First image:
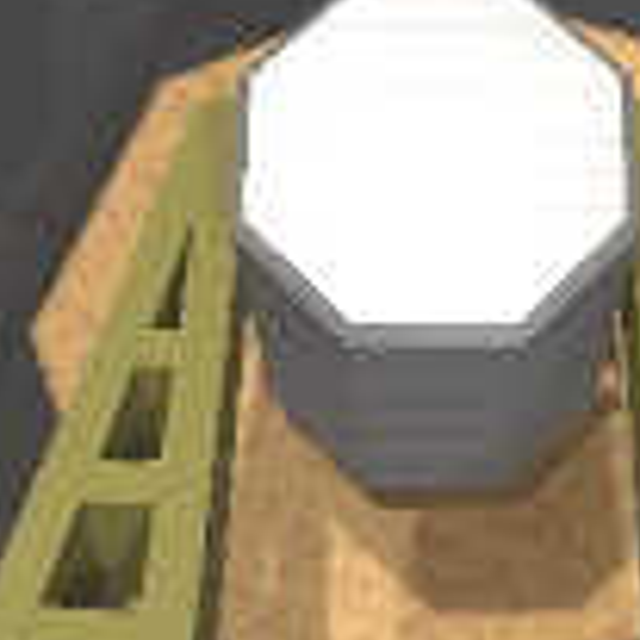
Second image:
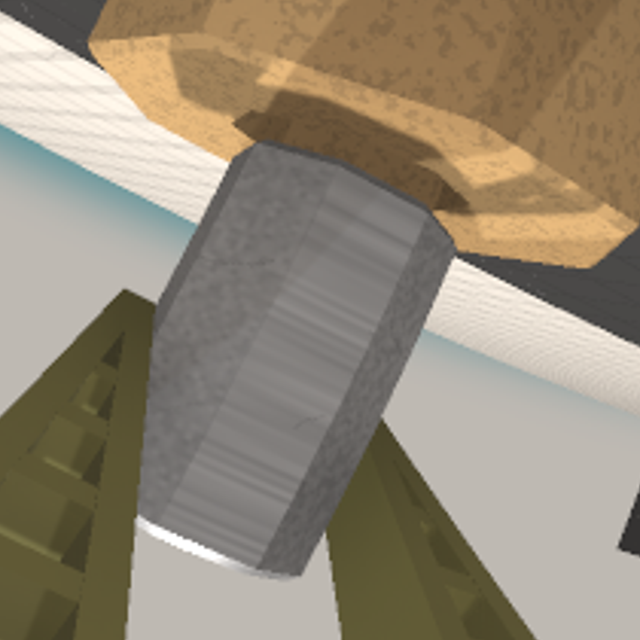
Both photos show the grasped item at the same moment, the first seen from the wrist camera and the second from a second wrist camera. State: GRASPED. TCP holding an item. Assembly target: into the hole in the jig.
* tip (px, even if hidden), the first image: (434, 340)
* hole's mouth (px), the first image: (450, 351)
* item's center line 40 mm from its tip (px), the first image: (435, 182)
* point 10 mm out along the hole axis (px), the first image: (442, 315)
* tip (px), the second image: (347, 194)
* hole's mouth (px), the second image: (348, 164)
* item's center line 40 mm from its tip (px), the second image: (204, 480)
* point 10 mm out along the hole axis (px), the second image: (319, 237)
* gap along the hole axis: 3.5 mm
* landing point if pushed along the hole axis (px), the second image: (357, 168)
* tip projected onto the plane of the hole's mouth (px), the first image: (437, 352)
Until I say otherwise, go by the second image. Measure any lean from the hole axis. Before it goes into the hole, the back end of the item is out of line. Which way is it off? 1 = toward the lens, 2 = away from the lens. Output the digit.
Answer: 1
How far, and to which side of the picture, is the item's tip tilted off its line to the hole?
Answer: 4° to the right
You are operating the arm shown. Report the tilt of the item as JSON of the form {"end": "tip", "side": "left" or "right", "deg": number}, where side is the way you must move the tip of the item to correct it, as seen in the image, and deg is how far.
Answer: {"end": "tip", "side": "left", "deg": 4}
